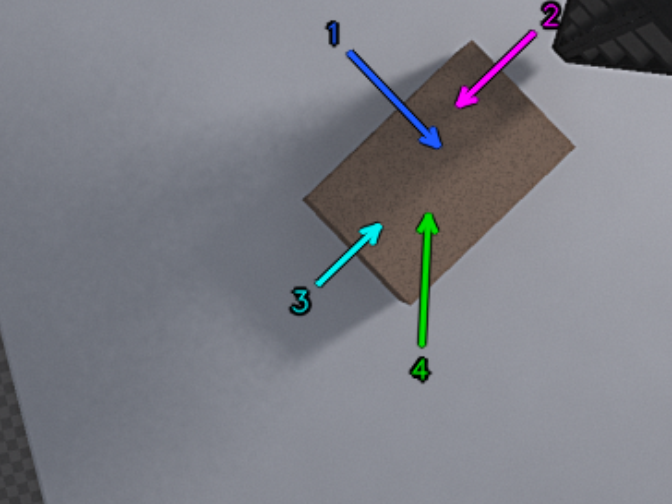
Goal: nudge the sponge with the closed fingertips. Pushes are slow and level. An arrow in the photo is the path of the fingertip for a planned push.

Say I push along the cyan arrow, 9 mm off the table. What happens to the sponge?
It slides along with almost no turn.
